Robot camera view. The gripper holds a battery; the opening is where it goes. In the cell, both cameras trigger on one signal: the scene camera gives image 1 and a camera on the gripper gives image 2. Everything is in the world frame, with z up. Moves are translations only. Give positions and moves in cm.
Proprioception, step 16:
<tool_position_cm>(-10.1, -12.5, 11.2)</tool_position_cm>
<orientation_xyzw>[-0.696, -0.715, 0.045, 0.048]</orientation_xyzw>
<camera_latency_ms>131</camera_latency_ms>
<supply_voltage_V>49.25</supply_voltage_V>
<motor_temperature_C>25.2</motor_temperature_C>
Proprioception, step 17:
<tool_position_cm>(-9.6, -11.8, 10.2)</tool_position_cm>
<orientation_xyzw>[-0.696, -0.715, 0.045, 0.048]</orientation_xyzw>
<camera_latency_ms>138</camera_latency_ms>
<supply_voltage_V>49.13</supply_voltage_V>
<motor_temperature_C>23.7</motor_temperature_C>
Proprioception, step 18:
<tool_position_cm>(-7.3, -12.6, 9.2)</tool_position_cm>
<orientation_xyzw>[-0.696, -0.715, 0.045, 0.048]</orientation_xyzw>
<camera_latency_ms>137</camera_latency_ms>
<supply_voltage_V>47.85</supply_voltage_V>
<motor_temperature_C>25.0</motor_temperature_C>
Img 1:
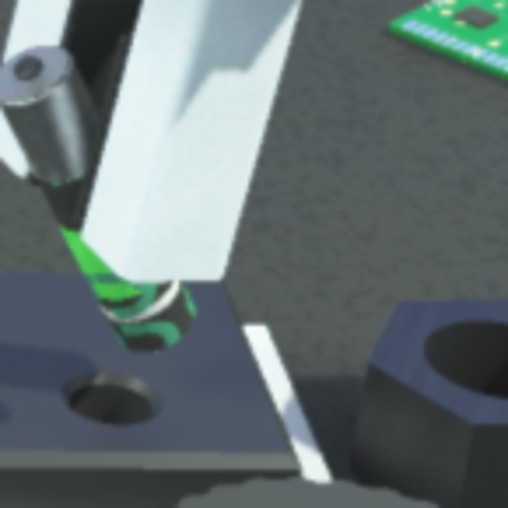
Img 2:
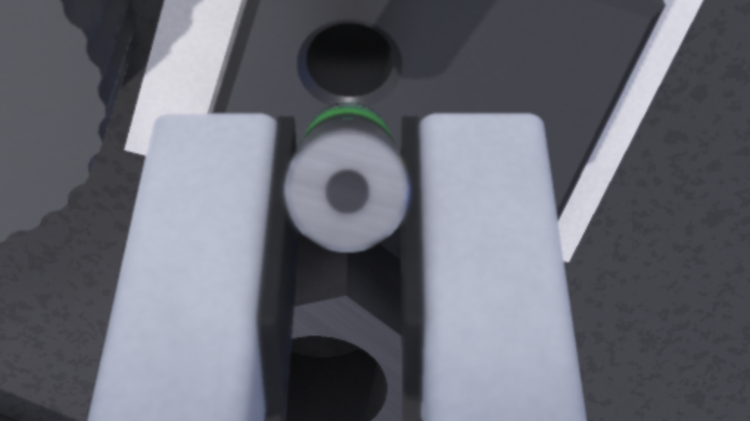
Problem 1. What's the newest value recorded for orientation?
[-0.696, -0.715, 0.045, 0.048]
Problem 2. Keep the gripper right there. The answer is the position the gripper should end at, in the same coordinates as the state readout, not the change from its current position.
(-7.3, -12.6, 9.2)
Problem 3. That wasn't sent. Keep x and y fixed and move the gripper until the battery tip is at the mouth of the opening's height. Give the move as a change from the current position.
(0.0, 0.0, -1.0)
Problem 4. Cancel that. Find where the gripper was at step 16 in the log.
(-10.1, -12.5, 11.2)
